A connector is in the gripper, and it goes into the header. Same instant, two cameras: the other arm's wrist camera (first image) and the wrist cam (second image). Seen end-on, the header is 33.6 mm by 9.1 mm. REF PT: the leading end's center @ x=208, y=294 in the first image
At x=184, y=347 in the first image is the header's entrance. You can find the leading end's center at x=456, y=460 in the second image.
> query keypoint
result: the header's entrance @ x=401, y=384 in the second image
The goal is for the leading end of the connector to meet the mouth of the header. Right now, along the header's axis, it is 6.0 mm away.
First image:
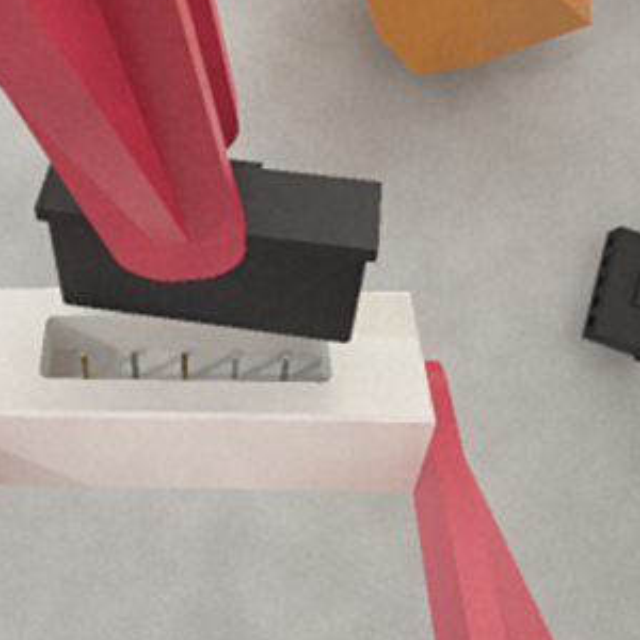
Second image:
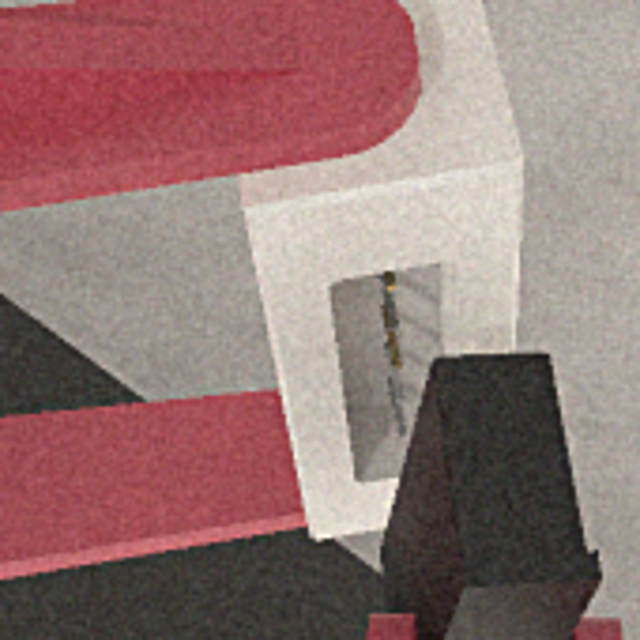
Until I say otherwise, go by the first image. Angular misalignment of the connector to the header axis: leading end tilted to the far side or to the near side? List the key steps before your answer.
If it were straight, the connector would be seen about 39° from end-on
It's seen about 35° from end-on
Its rear end leans 39 - 35 = 4° to the near side, so its leading end points to the far side
Answer: far side

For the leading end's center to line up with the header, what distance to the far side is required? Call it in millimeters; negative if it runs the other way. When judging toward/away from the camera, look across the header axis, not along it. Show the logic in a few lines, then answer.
The first image: leading end at x=208, y=294, header at x=184, y=347
The second image: leading end at x=456, y=460, header at x=401, y=384
Let g be the gap along the axis, d the offset away from the first image's camera, and s the offset to the right in the first image
s ≈ 2.6 mm
In the first image it looks 6.0 mm out along the axis: 0.59 g + 0.81 d - 0.02 s = 6.0
In the second image it looks 6.6 mm out along the axis: 0.89 g + 0.03 d + 0.46 s = 6.6
Solving: g = 6.0 mm, d = 3.1 mm
Answer: -3.1

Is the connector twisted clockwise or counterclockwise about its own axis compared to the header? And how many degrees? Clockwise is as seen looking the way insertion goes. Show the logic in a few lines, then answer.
Across its leading end, its midline runs from x=69, y=276 to x=353, y=314
Matched to the header, that would run from x=65, y=294 to x=352, y=294
So it's rolled about 9° clockwise
Answer: 9° clockwise

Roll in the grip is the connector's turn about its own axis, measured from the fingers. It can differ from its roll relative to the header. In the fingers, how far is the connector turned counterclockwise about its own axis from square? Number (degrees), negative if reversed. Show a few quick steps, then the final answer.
Across its leading end, its midline runs from x=69, y=276 to x=353, y=314
Square in the fingers, that would run from x=65, y=296 to x=352, y=293
So it's rolled about 10° clockwise
Answer: -10

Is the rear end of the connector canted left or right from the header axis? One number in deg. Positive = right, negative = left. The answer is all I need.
-1

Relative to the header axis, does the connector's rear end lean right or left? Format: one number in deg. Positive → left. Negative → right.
1

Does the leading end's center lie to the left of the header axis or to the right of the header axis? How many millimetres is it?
2.6 mm right

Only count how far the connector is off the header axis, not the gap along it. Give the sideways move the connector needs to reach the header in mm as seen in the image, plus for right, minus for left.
-2.6 mm
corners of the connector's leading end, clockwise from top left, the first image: x=78, y=248, x=355, y=283, x=351, y=346, x=60, y=305
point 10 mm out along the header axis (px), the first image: x=184, y=293
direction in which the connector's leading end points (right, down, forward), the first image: [0.04, 0.67, 0.74]
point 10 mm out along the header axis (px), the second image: x=425, y=500
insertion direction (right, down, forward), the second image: [-0.17, -0.85, 0.50]
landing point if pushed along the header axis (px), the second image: x=441, y=393
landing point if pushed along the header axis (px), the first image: x=207, y=326

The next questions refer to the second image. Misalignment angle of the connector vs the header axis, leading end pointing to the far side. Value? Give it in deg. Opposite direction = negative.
1
